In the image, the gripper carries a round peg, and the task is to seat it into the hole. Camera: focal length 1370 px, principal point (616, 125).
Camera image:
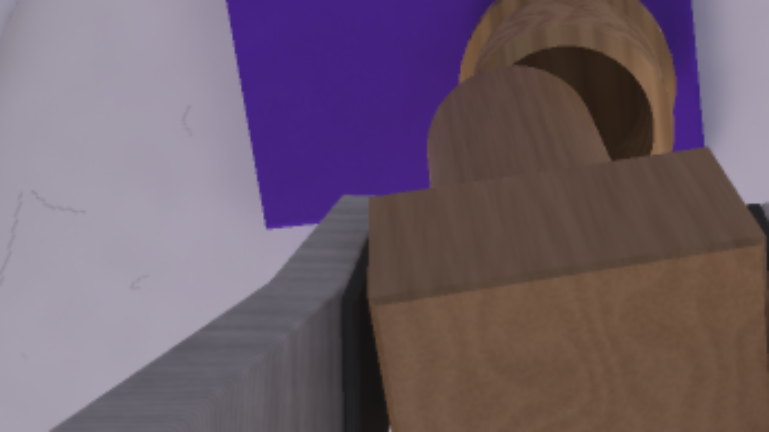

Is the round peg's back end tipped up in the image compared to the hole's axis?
No

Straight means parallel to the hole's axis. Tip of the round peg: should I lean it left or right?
Right.

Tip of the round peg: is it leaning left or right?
Left.

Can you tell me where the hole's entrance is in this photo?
(567, 131)

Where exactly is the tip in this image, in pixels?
(512, 146)

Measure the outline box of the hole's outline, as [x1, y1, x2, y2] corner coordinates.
[480, 45, 654, 214]

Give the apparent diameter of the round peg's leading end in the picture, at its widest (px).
169 px

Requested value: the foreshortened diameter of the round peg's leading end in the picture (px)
156 px

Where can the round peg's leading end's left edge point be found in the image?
(427, 150)

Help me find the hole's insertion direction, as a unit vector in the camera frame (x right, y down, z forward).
[-0.03, -0.24, 0.97]

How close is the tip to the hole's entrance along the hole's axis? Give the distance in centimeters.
Can't tell exactly from nearly end-on: roughly 0.00 to 1.00 cm. A look from the side would help.

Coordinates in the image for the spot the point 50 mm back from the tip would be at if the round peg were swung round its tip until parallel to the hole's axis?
(487, 302)

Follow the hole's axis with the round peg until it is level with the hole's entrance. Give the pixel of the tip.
(514, 132)
